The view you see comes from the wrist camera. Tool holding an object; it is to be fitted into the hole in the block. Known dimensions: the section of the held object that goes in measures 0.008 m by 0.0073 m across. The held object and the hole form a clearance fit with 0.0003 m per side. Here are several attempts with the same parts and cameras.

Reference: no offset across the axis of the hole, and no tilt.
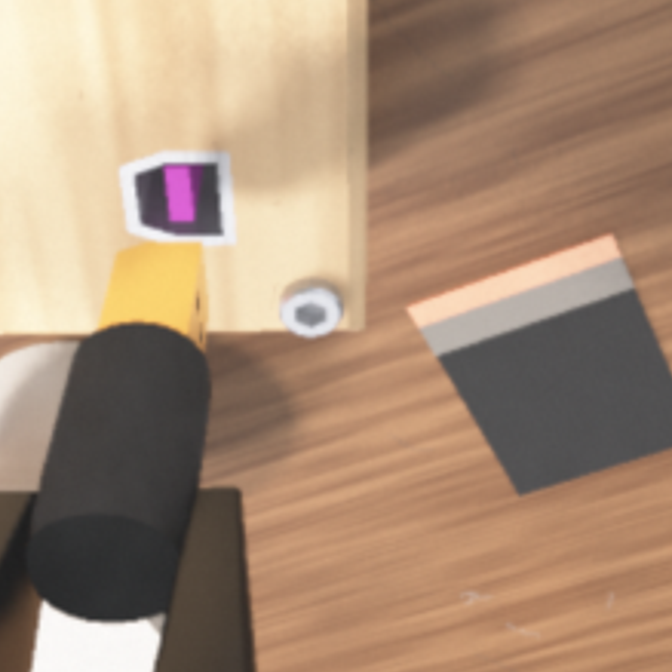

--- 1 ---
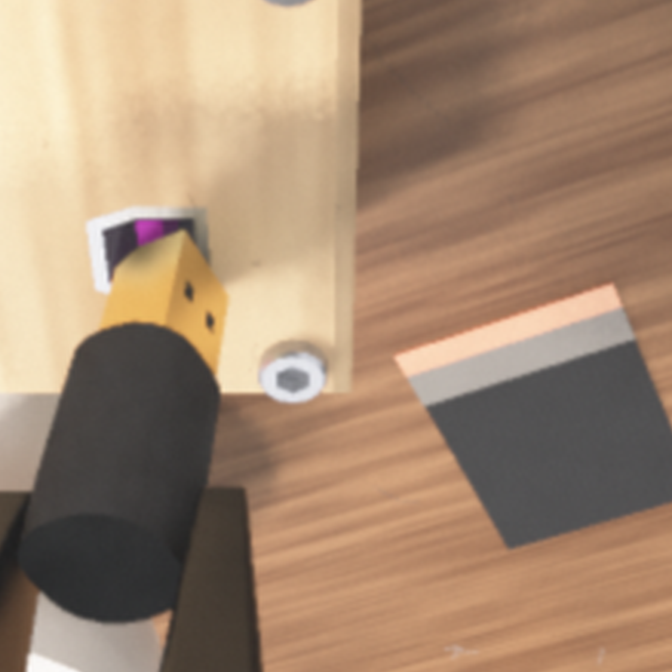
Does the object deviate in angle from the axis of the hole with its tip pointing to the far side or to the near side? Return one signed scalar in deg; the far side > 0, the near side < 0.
0
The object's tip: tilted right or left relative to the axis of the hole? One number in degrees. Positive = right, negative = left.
1
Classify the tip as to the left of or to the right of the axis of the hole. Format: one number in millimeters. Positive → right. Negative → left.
1.9
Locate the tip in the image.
(170, 275)
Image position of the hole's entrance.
(150, 256)
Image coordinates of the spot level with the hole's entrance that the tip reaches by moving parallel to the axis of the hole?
(171, 267)
